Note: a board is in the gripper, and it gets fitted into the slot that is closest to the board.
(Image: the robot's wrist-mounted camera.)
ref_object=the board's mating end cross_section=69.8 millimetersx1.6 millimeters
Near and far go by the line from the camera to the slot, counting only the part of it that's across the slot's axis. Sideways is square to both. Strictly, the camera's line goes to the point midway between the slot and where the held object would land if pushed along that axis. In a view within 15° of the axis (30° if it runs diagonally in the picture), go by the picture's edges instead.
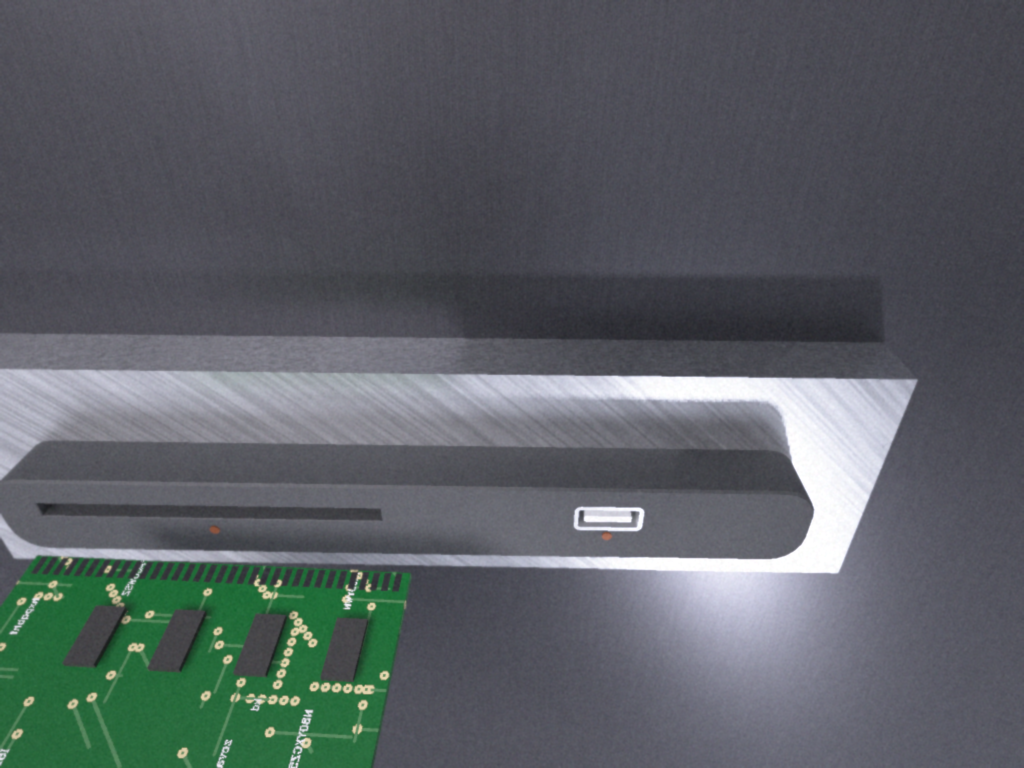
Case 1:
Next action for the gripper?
Swing the board's tail end 2.5° left and 7.7° toward the camera, pivoting on its leading end. Move the board 6.9 mm left and 8.2 mm away from the camera. Then guide it straight in.
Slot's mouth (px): x=209, y=512
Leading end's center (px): x=222, y=565
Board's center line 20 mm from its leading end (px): x=174, y=673
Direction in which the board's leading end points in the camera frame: [0.06, -0.67, 0.74]
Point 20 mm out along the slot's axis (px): x=164, y=590
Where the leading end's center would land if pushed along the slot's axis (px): x=254, y=502
